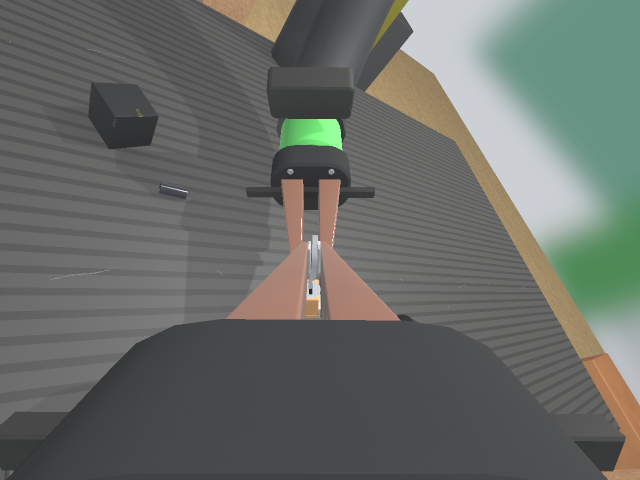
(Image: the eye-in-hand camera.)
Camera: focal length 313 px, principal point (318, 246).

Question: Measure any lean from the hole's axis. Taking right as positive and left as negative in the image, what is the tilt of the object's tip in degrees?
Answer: -3.7°

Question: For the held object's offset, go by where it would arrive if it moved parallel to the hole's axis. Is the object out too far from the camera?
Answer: Yes

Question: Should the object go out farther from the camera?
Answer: No

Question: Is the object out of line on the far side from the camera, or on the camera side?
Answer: On the far side from the camera, 1.9 mm.
